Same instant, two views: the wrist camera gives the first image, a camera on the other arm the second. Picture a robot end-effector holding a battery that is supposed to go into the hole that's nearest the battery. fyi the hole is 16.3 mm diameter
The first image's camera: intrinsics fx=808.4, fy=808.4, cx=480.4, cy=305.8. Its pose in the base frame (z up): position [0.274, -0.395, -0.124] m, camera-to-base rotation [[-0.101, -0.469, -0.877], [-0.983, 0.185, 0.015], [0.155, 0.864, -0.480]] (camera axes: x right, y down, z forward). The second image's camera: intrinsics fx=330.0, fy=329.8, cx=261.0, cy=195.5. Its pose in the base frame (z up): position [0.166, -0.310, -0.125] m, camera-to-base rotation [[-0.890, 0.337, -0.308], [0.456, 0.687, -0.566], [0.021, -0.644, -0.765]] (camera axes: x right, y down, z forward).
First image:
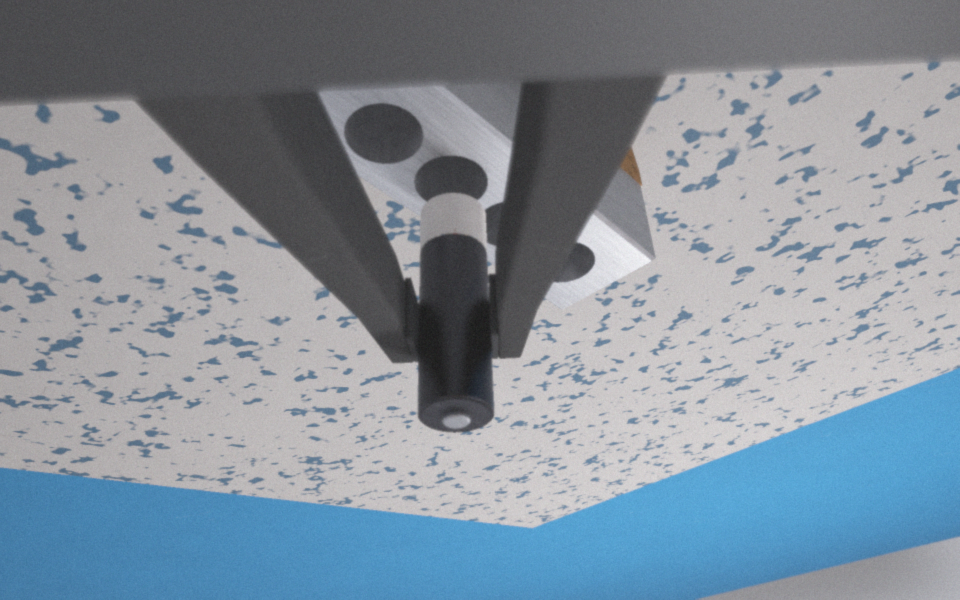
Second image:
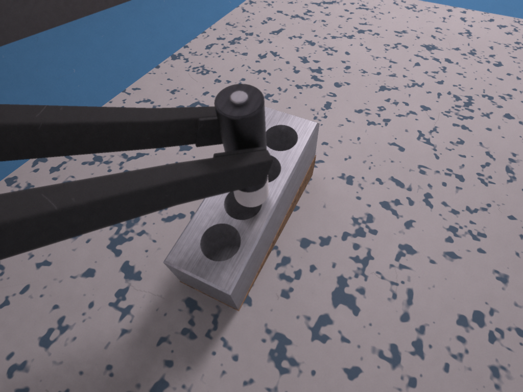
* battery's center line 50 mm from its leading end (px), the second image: (239, 99)
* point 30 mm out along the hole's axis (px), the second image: (233, 160)
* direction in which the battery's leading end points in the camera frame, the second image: [0.04, 0.52, 0.86]
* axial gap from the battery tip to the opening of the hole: 0.53 cm
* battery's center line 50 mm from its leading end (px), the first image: (456, 416)
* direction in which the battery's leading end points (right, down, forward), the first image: [-0.03, -0.81, 0.58]
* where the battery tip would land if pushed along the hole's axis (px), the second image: (252, 199)
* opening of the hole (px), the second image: (243, 202)
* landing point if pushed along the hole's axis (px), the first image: (452, 196)
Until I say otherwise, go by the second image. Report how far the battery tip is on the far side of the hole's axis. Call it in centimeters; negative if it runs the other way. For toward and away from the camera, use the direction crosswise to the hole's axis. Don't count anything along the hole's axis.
0.10
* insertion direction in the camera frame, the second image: [0.06, 0.51, 0.86]
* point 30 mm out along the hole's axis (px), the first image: (452, 290)
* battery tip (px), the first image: (452, 214)
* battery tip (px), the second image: (251, 192)
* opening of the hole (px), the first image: (451, 182)
